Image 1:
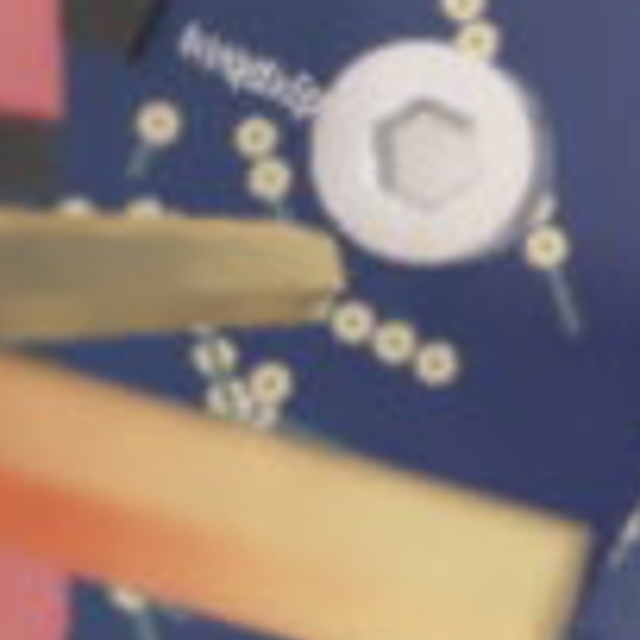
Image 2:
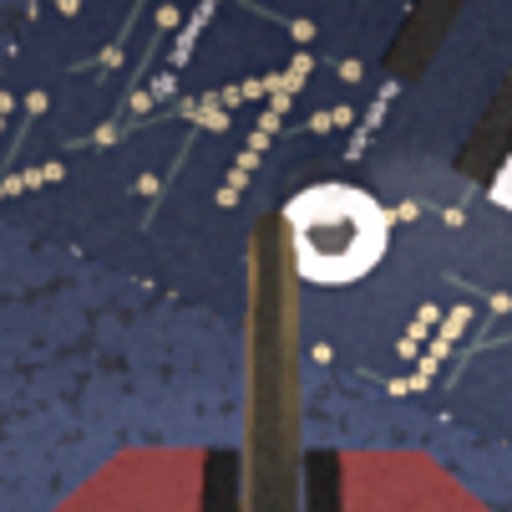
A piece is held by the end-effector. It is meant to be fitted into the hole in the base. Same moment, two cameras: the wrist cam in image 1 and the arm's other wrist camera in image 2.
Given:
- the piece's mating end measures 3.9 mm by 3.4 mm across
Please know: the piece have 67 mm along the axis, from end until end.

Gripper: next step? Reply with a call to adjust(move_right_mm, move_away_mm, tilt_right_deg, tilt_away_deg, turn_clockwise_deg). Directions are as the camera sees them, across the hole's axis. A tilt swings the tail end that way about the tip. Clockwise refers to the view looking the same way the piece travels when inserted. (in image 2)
adjust(4.7, 3.9, 1, 1, 10)
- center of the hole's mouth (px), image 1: (421, 151)
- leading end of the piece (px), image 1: (297, 272)
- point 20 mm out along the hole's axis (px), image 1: (305, 122)
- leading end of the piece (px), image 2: (273, 229)
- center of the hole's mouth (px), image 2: (331, 233)
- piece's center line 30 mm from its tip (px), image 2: (272, 421)
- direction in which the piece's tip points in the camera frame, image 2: [-0.01, -0.51, 0.86]
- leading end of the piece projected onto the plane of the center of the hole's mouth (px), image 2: (272, 194)
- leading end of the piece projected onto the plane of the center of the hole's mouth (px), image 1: (335, 274)
